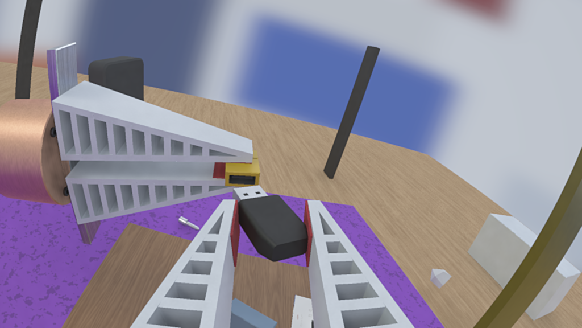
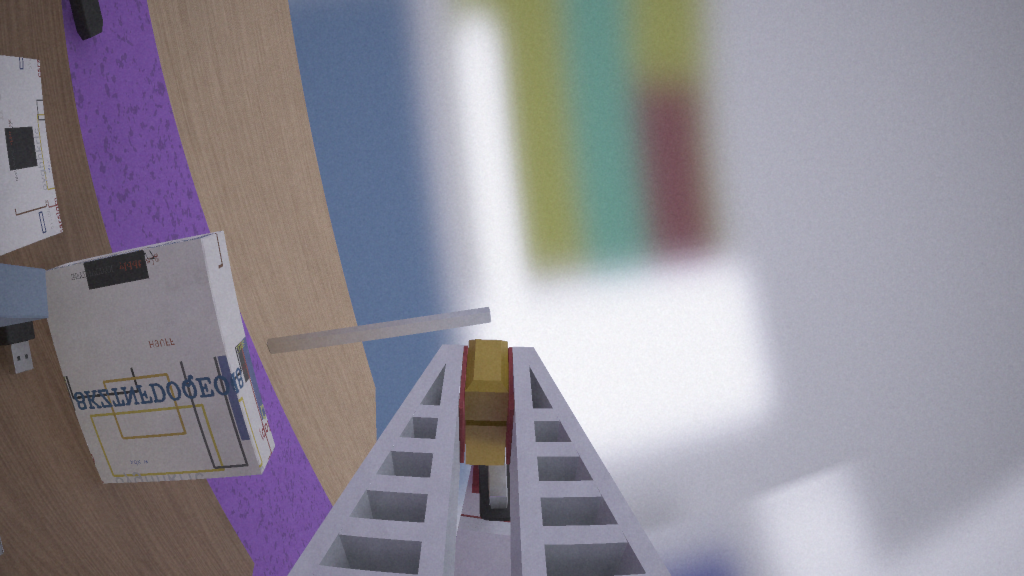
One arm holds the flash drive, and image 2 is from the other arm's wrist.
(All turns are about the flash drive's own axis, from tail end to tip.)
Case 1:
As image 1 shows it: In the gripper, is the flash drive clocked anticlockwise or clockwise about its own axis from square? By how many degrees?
9° clockwise
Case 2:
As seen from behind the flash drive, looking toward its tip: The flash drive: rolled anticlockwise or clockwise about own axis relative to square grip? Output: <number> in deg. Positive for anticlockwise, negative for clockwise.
-9
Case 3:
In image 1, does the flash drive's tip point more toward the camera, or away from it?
Away
